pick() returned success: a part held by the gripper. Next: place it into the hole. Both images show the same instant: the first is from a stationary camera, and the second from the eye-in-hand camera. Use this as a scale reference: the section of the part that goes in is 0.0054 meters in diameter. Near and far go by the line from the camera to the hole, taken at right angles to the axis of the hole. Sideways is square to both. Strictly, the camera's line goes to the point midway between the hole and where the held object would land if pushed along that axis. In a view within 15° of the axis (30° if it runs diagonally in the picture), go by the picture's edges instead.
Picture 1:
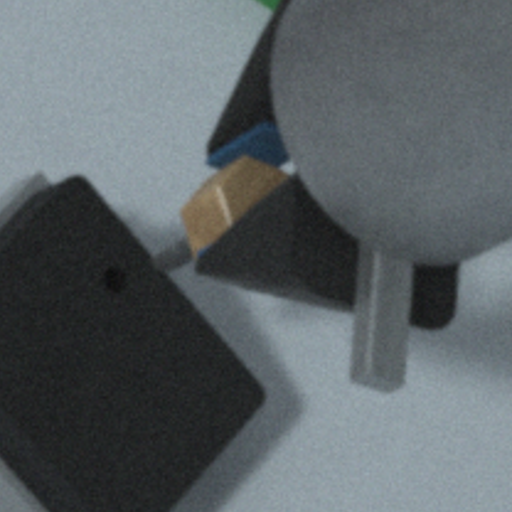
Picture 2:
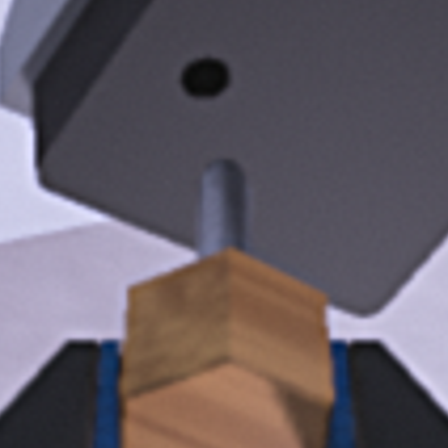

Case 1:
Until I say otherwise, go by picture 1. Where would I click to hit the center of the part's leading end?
(160, 263)
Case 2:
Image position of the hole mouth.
(115, 280)
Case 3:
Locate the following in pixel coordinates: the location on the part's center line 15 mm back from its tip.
(199, 240)
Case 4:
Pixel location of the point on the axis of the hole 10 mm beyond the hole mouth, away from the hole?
(139, 271)
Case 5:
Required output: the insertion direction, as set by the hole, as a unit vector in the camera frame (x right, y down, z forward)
[-0.43, 0.08, 0.90]
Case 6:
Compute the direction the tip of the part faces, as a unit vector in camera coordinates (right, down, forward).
[-0.45, 0.20, 0.87]
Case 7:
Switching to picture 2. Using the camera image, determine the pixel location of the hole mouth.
(205, 78)
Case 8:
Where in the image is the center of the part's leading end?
(224, 172)
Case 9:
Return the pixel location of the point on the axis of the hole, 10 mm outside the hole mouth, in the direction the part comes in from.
(216, 131)
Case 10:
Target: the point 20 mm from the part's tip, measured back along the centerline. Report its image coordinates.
(224, 304)
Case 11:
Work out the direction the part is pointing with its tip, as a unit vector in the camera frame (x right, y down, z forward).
[0.00, -0.63, 0.77]
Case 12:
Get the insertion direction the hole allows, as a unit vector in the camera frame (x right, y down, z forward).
[-0.12, -0.63, 0.77]
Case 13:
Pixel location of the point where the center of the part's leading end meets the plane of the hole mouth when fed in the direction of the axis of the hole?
(204, 74)
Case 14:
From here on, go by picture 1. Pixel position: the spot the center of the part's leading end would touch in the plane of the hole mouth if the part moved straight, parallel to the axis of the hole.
(117, 280)
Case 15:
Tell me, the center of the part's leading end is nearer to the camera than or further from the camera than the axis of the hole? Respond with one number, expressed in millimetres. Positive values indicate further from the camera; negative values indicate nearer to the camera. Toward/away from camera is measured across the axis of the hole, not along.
1
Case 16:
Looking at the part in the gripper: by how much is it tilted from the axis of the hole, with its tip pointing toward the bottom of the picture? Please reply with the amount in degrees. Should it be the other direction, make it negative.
6
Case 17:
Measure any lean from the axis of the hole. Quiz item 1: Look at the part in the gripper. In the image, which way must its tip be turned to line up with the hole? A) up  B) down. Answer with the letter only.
A
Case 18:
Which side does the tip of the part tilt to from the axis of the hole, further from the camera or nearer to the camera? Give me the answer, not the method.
Nearer
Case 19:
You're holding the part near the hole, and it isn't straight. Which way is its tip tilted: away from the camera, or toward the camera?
toward
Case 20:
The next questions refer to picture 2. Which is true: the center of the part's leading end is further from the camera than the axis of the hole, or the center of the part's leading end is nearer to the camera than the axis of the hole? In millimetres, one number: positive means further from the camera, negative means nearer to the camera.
-1
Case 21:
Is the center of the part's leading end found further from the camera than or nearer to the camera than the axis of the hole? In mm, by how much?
1 mm nearer
